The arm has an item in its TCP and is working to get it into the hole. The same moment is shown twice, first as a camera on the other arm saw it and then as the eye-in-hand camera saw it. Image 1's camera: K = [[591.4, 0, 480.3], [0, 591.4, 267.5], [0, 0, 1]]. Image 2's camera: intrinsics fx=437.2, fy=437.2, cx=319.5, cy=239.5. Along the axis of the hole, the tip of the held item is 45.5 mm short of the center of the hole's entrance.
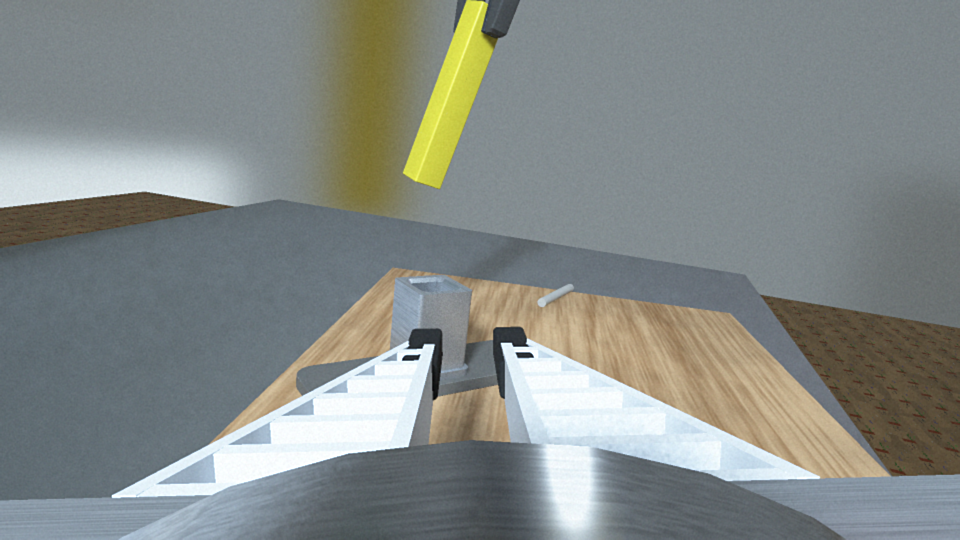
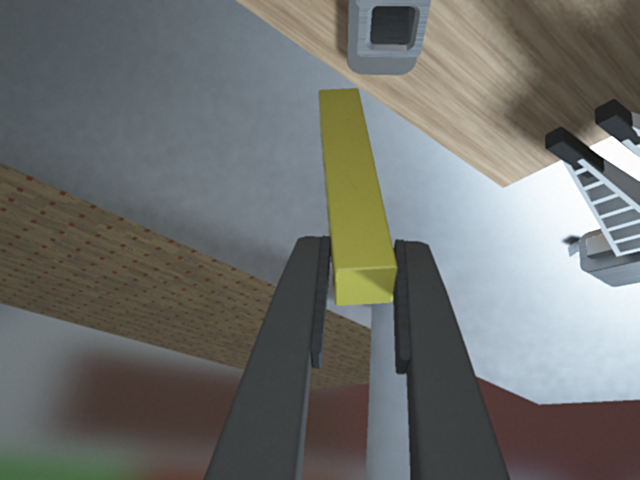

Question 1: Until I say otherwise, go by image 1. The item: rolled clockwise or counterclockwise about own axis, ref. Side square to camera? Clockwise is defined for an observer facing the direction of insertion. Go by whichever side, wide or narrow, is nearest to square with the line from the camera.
counterclockwise
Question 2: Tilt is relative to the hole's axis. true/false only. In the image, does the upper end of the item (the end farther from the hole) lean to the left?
false
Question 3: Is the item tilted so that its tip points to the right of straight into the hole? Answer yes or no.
no
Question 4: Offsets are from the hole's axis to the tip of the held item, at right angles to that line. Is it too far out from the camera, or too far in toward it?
Too far out from the camera, 17.1 mm.
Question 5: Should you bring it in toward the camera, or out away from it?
In toward the camera
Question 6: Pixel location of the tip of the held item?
(421, 181)
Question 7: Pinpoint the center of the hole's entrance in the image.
(433, 284)
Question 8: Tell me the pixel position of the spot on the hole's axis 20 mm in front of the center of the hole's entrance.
(437, 243)
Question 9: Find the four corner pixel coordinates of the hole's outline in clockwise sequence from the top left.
(408, 280), (440, 277), (459, 288), (425, 291)
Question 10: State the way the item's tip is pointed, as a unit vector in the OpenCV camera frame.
[-0.37, 0.90, 0.20]
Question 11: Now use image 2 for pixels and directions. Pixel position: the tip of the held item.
(338, 106)
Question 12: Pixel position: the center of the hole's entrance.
(391, 28)
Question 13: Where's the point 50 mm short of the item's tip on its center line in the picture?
(351, 195)
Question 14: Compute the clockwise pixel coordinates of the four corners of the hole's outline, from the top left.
(372, 8), (416, 9), (410, 47), (369, 46)
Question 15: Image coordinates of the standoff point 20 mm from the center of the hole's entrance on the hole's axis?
(392, 60)
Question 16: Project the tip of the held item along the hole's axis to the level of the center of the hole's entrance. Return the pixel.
(344, 28)
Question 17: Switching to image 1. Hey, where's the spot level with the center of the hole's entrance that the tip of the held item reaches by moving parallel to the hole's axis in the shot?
(413, 272)
